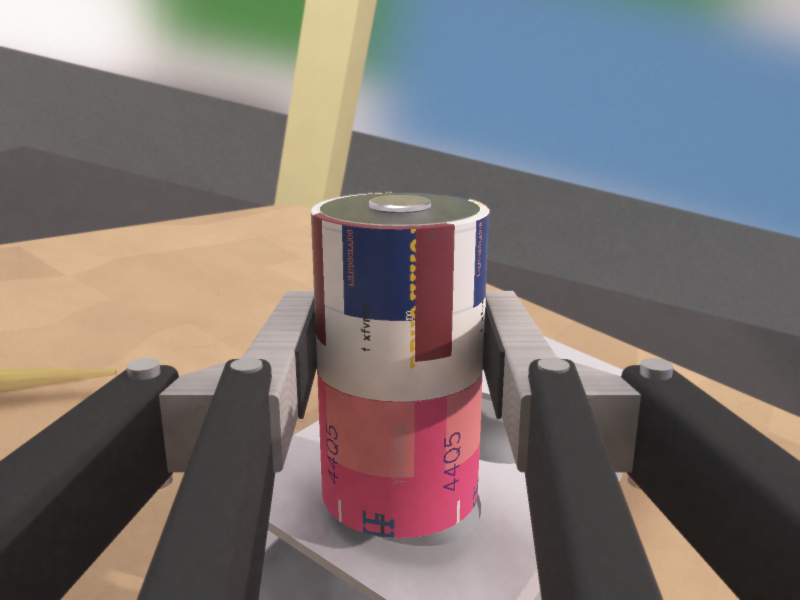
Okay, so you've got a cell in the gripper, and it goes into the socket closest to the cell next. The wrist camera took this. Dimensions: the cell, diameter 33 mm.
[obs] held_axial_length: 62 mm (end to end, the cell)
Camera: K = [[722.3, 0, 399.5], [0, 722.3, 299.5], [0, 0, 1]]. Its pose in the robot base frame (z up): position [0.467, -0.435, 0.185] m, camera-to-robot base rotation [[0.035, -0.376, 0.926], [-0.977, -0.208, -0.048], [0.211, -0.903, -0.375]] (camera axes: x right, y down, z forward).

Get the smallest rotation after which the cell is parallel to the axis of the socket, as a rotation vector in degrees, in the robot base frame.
[12, -4, 0]
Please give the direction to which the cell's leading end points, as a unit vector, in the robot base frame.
[-0.06, -0.21, -0.98]
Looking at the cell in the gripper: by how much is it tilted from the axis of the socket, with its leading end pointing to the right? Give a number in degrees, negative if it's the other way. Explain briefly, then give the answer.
Leading end at [399, 490]
50 mm back along its center line: [399, 264]
If it were straight, that would be at [456, 275]
The difference has a component of 57.9 px to the left
At about 5.29 px/mm, that's 57.9 / 5.29 = 10.9 mm
Its top leans asin(10.9 / 50) = 13° that way, so its leading end points to the right
So: +13
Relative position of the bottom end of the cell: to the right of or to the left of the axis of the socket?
left
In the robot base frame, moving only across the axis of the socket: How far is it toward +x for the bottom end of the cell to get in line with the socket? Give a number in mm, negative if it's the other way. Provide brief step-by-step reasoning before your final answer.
Move to the right ≈ 0.8 mm, along [-0.13, -0.99, 0.00]
Move further from the camera ≈ 7.7 mm, along [0.99, -0.13, 0.00]
x: 0.8 × -0.13 + 7.7 × 0.99 = 7.5 mm
So: +7.5
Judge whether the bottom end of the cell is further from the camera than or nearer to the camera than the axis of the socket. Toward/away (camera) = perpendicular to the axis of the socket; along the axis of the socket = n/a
nearer
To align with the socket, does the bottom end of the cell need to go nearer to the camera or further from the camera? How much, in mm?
7.7 mm further
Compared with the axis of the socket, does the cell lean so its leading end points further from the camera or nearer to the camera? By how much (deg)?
2 degrees nearer
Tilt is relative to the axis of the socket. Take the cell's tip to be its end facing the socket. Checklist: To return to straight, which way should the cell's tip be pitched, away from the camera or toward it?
The tip should be pitched 2° away from the camera.
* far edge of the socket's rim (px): [415, 447]
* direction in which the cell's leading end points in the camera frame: [0.00, 0.95, 0.32]
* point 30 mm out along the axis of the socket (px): [434, 374]
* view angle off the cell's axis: 57 degrees
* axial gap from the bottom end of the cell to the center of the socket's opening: 5.0 mm
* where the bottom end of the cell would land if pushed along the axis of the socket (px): [395, 509]
